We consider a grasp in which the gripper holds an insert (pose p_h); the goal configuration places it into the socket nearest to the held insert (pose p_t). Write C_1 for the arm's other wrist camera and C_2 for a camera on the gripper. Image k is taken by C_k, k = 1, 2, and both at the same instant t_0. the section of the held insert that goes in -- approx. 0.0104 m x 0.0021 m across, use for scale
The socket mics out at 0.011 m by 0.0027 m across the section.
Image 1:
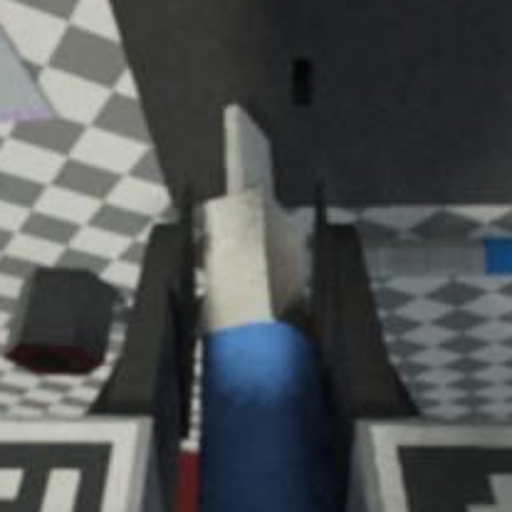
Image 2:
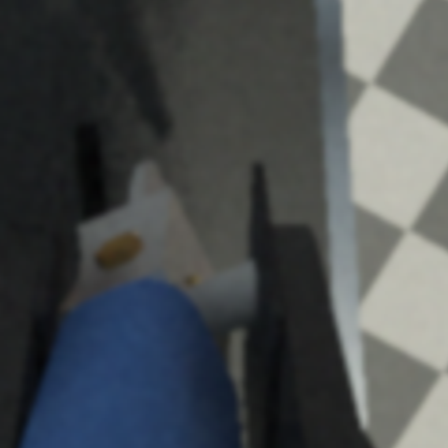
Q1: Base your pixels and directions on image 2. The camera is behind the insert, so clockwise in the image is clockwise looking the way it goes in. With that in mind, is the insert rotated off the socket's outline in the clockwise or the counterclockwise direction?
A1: It's rotated off in the counterclockwise direction.

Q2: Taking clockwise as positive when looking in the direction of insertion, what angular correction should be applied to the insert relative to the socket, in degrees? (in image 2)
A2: 21.6°

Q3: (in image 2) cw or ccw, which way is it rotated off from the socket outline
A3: ccw

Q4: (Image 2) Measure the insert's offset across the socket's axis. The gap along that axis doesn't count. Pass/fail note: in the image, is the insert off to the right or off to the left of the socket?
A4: Off to the right

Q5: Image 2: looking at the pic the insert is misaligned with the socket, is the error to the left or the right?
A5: to the right

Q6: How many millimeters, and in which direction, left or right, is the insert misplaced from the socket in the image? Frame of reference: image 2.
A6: 8 mm, right

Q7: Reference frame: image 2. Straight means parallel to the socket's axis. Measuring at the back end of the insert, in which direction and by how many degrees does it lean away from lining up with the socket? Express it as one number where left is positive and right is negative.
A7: +4.6°

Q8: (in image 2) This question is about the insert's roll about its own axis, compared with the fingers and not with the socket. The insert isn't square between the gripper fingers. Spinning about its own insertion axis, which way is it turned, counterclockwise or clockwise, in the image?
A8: counterclockwise

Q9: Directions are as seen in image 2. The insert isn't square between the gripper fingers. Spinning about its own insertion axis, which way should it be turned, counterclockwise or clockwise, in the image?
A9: clockwise
